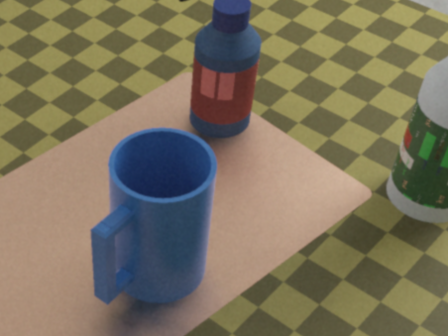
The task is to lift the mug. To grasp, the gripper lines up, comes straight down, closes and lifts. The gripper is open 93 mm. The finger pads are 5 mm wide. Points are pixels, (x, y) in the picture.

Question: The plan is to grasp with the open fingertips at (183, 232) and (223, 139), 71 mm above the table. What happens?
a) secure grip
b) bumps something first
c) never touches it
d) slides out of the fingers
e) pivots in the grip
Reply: b
